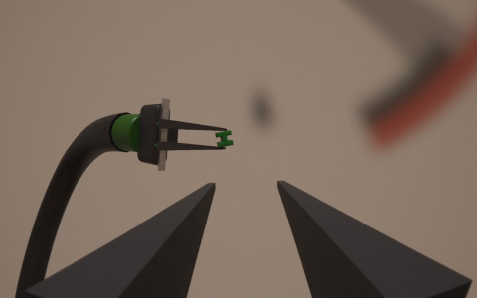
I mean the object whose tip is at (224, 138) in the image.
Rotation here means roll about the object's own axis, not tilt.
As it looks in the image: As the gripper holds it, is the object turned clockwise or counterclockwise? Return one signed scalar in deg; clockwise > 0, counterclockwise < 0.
-15
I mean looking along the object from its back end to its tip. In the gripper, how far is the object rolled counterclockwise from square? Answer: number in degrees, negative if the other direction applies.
-15
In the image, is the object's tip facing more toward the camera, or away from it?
Toward
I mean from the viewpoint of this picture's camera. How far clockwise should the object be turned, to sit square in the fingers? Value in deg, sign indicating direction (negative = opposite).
15
